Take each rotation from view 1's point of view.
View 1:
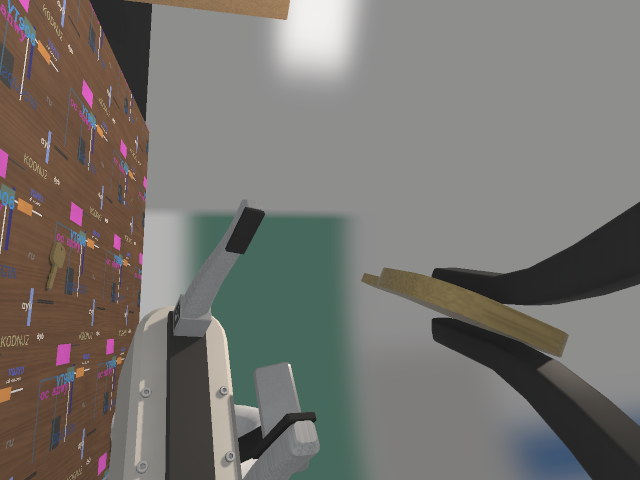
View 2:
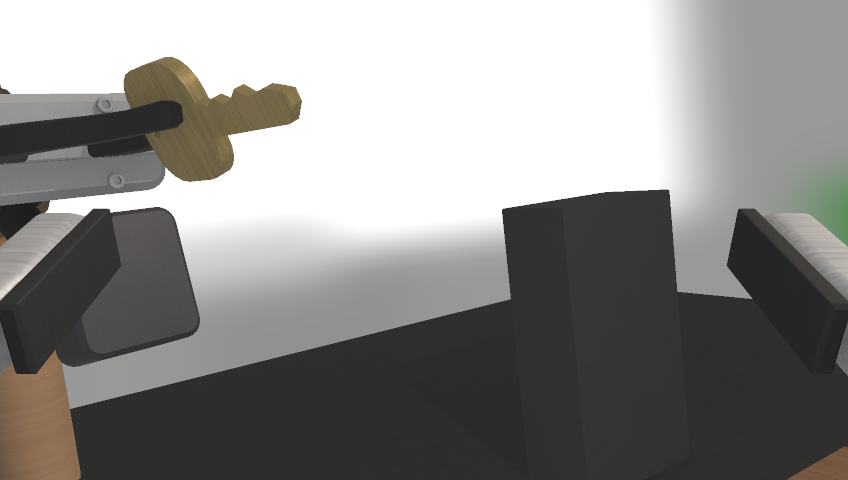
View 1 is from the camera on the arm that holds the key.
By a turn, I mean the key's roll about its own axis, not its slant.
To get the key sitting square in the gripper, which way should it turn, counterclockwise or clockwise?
counterclockwise
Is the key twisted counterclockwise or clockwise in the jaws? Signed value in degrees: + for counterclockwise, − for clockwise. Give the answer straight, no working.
-23
